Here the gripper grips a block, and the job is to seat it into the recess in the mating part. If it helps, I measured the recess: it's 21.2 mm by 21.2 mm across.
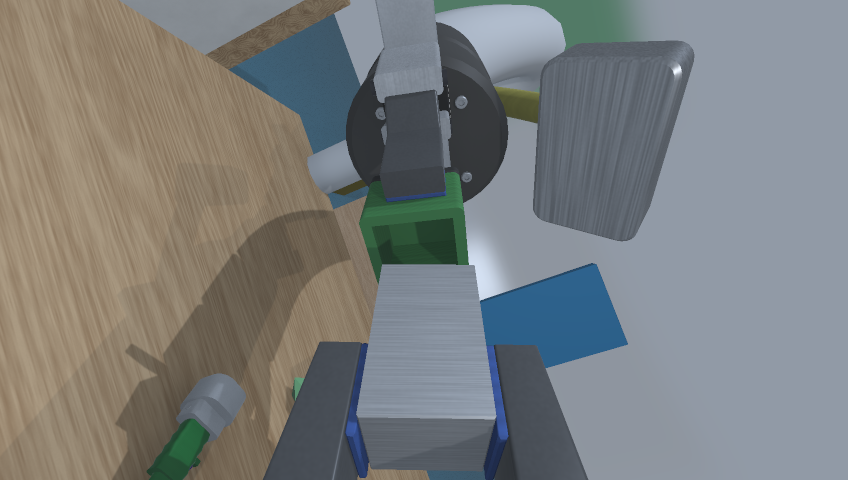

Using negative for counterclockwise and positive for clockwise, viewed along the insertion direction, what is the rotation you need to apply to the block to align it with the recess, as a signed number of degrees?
-8°
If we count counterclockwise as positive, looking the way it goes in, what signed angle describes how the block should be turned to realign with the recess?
8°
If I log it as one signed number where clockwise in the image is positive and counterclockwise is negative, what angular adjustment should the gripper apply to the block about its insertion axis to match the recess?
-8°
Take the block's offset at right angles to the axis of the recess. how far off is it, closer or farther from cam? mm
closer, 3.9 mm
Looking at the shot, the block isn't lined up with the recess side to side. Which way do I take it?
Left
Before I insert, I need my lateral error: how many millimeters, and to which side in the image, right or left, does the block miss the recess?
2.9 mm, right
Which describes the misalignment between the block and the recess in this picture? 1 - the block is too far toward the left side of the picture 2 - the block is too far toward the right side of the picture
2
